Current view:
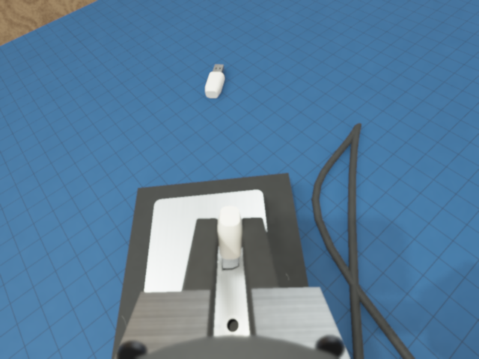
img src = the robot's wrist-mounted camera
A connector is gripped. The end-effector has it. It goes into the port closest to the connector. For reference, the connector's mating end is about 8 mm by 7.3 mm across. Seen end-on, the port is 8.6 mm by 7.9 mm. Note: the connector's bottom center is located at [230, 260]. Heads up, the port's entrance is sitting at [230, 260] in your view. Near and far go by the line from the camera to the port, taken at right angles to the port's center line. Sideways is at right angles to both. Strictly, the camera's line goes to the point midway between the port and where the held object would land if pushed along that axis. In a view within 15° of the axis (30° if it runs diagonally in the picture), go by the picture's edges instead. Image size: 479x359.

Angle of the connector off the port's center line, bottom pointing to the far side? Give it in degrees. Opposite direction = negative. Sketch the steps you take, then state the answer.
Bottom at [230, 260]
30 mm back along its center line: [229, 222]
If it were straight, that would be at [221, 238]
The difference has a component of 12.1 px to the far side
At about 2.25 px/mm, that's 12.1 / 2.25 = 5.4 mm
Its top leans asin(5.4 / 30) = 10° that way, so its bottom points to the near side
Final answer: -10
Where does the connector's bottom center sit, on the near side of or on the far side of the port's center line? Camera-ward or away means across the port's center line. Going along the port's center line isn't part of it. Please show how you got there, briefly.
Bottom at [230, 260], port at [230, 260]
Gap along the axis ≈ 2.1 mm
Pushed straight in, it lands at [231, 262]
Its miss has a component of 1.7 px to the near side
Scale that way ≈ 1.98 px/mm
Offset = 1.7 / 1.98 = 0.9 mm
Final answer: Near side
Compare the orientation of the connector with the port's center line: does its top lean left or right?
Right
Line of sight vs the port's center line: 18 deg
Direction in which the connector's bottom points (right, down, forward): [-0.01, 0.72, 0.69]
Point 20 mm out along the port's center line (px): [224, 247]
